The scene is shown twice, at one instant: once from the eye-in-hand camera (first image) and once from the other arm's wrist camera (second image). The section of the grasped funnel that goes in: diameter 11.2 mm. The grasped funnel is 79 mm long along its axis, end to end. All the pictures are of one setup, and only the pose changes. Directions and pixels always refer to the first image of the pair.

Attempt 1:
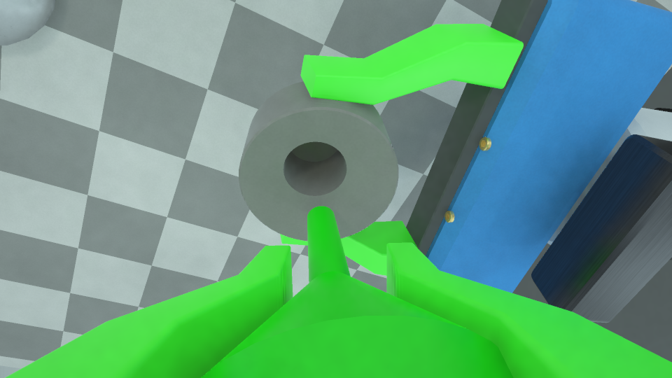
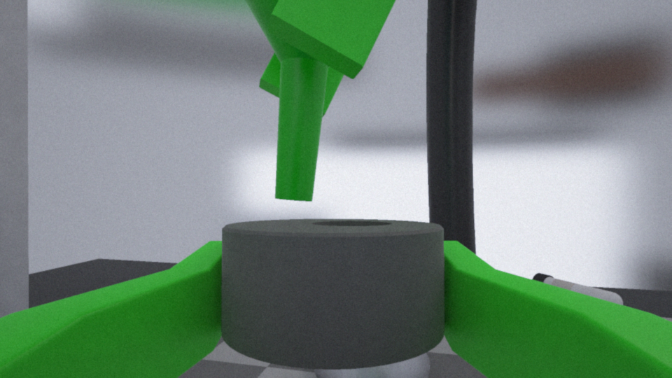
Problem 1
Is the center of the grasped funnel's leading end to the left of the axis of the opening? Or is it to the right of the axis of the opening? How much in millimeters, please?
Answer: 1.1 mm right
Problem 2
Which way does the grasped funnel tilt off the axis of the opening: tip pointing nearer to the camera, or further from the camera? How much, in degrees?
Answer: 4 degrees further
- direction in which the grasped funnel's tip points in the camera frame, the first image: [-0.11, -0.50, 0.86]
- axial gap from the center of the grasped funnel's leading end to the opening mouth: 5.9 mm

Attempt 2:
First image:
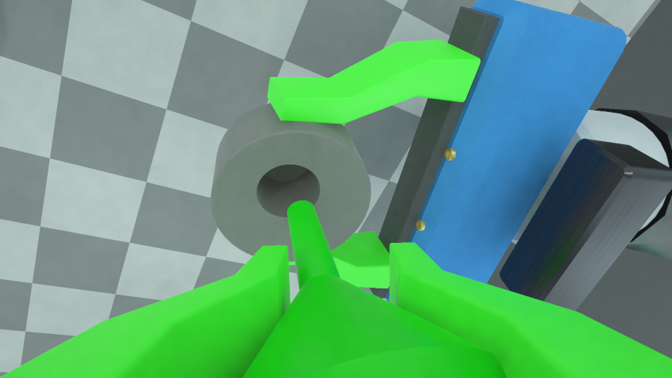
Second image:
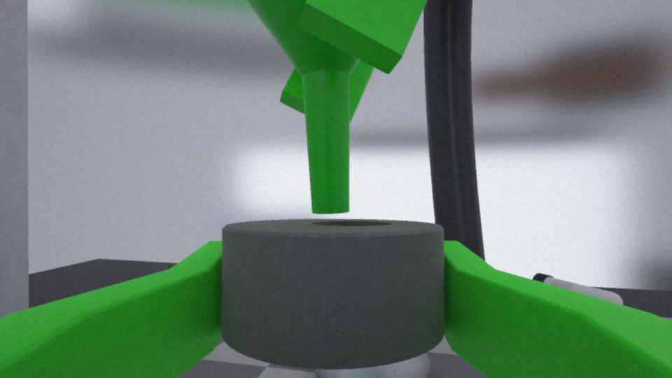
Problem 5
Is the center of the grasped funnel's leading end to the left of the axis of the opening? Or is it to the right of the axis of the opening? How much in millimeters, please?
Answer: 2.8 mm right
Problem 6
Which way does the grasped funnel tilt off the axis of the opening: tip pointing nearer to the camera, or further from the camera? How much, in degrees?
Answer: 3 degrees nearer
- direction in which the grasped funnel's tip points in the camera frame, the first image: [-0.23, -0.58, 0.78]
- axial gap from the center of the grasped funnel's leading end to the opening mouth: 2.9 mm

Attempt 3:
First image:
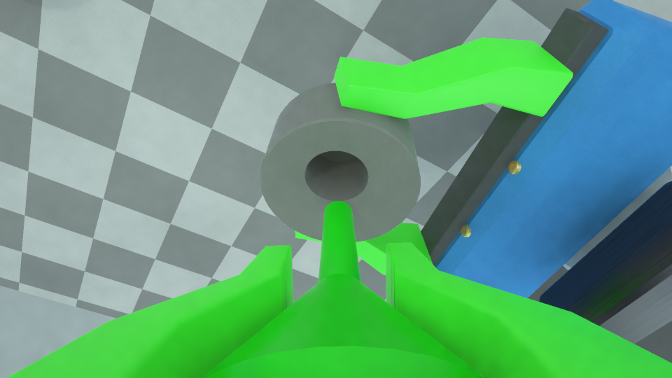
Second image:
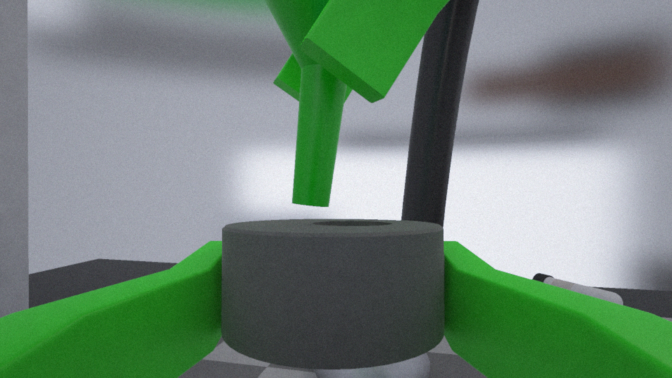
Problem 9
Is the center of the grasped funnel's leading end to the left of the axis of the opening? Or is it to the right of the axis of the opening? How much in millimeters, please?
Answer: 1.5 mm right
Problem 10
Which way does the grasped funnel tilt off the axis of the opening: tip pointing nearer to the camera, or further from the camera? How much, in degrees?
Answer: 6 degrees further
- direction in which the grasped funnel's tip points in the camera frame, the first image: [0.00, -0.56, 0.83]
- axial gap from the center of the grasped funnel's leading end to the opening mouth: 4.6 mm

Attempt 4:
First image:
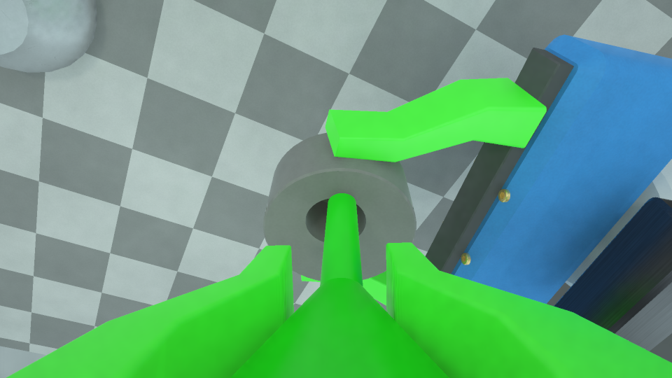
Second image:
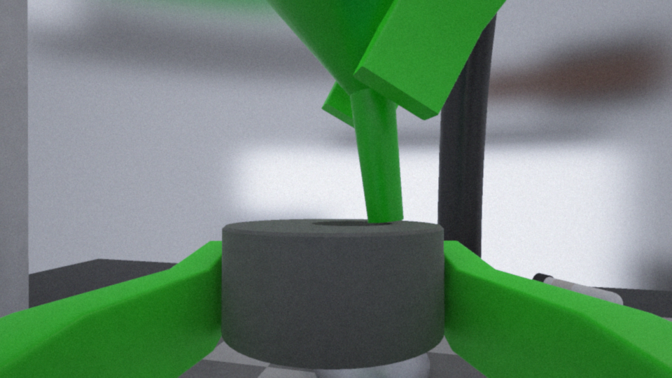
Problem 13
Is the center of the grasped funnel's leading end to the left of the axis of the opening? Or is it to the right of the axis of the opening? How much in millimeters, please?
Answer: 2.1 mm right
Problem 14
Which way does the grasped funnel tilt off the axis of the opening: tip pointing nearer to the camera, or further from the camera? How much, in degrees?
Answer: 6 degrees nearer
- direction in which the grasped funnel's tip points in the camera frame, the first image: [0.02, -0.67, 0.74]
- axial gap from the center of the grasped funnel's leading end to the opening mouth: 0.6 mm

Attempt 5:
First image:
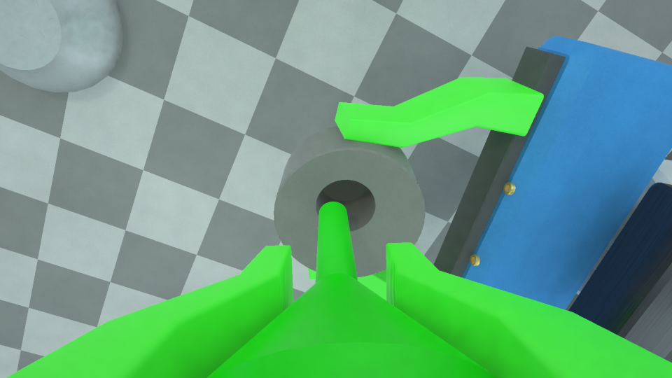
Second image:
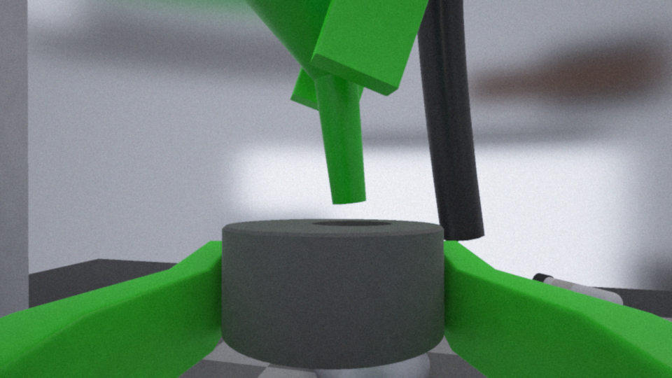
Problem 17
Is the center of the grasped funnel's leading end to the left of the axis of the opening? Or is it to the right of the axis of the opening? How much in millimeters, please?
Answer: 4.2 mm left
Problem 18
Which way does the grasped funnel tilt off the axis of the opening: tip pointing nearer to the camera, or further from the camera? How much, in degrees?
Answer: 7 degrees nearer
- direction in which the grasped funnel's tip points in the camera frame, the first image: [-0.04, -0.56, 0.83]
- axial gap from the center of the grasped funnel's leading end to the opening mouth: 5.2 mm
